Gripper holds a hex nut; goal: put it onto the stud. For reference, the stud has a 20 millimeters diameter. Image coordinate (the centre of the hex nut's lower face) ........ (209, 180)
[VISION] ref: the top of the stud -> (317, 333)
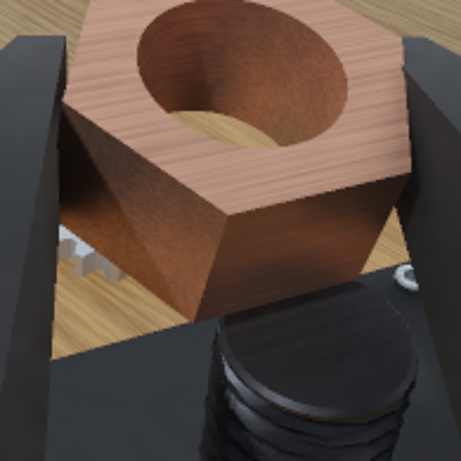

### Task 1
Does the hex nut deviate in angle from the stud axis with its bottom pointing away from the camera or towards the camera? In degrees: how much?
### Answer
away, 10°
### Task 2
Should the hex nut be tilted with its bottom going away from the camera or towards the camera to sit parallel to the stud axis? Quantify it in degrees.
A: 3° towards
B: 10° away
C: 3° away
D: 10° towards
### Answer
D
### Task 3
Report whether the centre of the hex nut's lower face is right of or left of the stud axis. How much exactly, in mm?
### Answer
left, 13.2 mm
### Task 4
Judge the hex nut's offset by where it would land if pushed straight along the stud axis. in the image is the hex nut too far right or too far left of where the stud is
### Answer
too far left
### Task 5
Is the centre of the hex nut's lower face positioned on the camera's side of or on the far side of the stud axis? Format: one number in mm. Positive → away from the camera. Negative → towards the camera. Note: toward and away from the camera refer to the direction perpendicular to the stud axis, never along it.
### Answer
+14.0
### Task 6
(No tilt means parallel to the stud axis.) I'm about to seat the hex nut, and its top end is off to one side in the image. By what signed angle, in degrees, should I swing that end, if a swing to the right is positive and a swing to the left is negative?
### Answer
-7°
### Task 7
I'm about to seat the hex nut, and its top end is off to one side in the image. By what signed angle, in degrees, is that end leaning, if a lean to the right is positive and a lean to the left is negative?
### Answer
7°
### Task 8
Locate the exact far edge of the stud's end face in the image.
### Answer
(322, 270)
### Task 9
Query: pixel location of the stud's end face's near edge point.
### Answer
(311, 406)
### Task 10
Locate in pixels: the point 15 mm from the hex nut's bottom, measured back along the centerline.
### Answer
(238, 82)
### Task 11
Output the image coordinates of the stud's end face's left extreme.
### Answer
(225, 315)
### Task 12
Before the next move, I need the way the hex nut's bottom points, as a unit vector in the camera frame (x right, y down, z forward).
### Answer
[-0.11, 0.72, 0.69]
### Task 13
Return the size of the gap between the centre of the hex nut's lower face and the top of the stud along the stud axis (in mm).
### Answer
5.3 mm
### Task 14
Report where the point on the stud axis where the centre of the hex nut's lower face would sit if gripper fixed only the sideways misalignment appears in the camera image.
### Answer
(325, 294)
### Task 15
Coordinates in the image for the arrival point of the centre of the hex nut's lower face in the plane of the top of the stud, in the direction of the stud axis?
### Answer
(204, 217)
